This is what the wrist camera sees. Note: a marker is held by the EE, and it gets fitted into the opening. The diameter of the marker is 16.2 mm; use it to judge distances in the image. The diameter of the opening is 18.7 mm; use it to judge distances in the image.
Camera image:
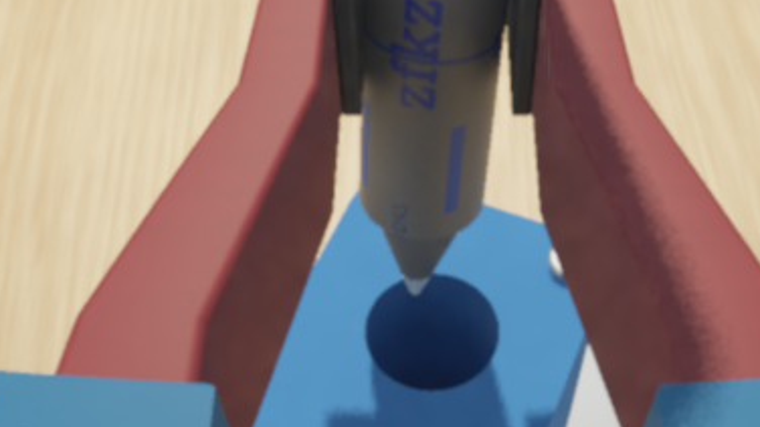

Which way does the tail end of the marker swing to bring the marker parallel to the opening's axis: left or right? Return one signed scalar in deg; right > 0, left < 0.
-4
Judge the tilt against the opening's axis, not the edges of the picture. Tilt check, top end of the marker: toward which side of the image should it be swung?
Left
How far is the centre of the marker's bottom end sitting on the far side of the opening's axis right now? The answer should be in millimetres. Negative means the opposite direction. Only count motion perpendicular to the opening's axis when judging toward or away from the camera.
6.2
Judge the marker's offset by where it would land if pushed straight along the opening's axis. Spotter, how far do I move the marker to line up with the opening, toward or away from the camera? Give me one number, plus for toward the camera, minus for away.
+6.2 mm
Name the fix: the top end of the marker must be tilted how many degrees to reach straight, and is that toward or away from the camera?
9 degrees toward the camera
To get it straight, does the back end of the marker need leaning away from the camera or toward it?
Toward the camera
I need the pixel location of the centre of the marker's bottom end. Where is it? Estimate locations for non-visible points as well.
(415, 289)
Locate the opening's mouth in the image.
(432, 330)
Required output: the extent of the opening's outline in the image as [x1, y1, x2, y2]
[364, 273, 499, 391]
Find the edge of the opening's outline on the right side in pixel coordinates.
(499, 328)
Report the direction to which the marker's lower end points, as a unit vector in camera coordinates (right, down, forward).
[-0.06, 0.80, 0.59]
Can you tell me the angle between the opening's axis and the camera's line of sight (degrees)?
28°
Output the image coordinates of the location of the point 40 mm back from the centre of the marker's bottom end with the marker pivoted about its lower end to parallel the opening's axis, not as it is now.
(409, 110)
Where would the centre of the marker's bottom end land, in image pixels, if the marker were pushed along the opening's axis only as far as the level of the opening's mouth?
(415, 292)
